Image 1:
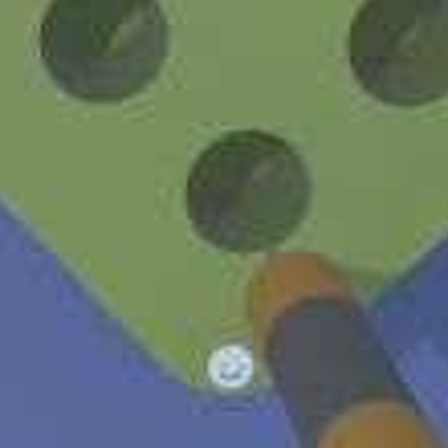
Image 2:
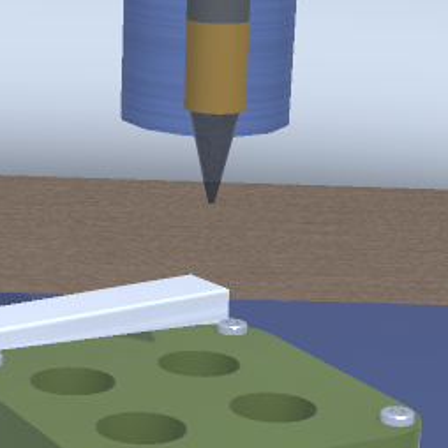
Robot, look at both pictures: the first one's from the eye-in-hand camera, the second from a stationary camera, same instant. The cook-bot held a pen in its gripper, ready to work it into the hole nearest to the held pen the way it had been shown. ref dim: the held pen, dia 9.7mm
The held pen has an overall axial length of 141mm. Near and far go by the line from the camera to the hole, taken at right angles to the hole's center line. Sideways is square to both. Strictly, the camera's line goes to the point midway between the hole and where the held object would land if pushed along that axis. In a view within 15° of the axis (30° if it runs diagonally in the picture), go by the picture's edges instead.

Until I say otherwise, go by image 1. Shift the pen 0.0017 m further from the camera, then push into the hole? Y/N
Yes. It's already straight, so go ahead.
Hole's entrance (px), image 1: (247, 192)
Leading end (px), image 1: (272, 254)
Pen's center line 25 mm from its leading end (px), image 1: (312, 334)
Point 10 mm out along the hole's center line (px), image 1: (259, 218)
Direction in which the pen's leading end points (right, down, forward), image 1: [-0.02, -0.42, 0.91]
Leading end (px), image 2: (211, 202)
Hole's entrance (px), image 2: (198, 363)
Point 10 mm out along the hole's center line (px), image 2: (201, 305)
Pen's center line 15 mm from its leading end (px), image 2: (214, 108)
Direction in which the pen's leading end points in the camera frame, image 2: [-0.03, 0.93, 0.37]
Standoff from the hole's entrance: 0.0275 m
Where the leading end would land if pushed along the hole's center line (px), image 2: (203, 366)
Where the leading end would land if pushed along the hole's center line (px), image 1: (238, 181)

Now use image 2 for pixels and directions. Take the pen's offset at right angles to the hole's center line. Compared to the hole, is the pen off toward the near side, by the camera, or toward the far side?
Toward the near side, 1.5 mm.
